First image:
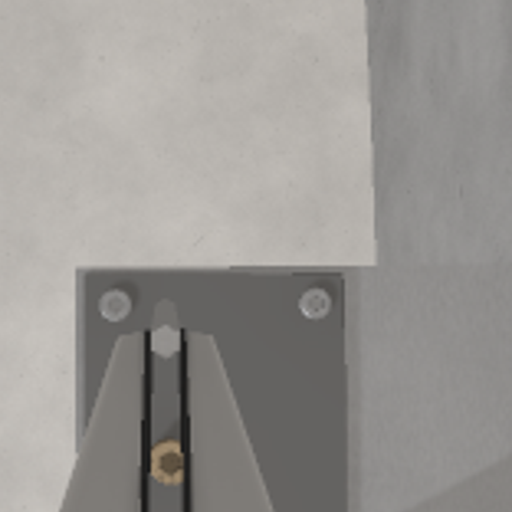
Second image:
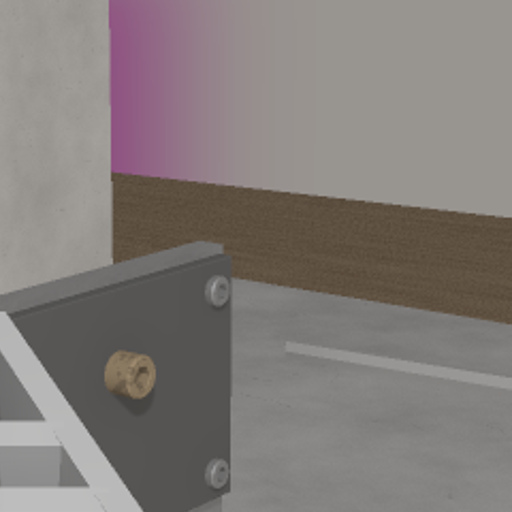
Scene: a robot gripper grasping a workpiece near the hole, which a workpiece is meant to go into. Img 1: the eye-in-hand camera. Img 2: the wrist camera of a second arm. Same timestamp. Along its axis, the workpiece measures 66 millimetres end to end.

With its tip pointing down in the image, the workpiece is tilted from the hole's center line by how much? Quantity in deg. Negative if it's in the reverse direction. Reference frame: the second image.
1.2
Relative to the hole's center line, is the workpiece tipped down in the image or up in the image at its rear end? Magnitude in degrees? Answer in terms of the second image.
1.2° up
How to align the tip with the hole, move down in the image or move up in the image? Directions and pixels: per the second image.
Down
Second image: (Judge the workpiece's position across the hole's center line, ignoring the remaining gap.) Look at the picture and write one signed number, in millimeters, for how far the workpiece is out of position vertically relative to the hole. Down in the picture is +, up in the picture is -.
-10.2 mm
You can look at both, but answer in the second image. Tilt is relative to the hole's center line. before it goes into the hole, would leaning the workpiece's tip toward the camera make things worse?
no
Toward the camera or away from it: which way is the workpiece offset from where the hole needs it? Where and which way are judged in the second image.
Away
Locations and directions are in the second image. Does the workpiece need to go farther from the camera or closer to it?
Closer to the camera, by 23.6 mm.
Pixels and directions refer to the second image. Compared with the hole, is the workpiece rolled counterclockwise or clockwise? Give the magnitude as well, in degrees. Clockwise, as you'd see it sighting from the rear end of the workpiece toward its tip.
Hard to tell from this view: probably between 23.0° clockwise and 15.0° counterclockwise. I'd look again from closer, or from another side.
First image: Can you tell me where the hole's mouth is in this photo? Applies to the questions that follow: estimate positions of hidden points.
[171, 462]
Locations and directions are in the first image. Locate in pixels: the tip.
[165, 309]
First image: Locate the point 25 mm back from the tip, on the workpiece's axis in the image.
[165, 318]
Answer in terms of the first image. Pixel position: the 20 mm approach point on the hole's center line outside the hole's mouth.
[179, 474]
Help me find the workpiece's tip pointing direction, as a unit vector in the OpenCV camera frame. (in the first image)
[0.02, 0.06, 1.00]
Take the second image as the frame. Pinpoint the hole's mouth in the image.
[142, 377]
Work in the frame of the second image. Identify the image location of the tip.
[289, 348]
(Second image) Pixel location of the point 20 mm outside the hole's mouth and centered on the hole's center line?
[240, 400]
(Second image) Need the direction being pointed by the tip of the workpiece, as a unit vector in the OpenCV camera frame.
[-0.62, -0.10, 0.78]
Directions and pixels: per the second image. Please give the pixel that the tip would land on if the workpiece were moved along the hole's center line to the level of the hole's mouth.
[233, 337]
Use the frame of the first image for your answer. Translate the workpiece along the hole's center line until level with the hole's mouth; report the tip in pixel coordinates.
[161, 312]
